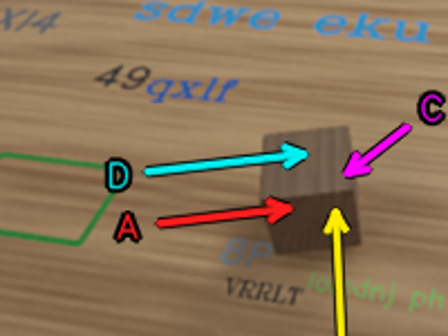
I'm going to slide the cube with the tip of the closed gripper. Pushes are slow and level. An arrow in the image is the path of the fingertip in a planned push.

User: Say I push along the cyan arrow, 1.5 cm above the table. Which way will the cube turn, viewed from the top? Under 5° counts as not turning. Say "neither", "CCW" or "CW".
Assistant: CW

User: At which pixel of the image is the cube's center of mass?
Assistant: [312, 189]

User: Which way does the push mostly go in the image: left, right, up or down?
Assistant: right

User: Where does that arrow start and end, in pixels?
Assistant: From [147, 171] to [303, 154]
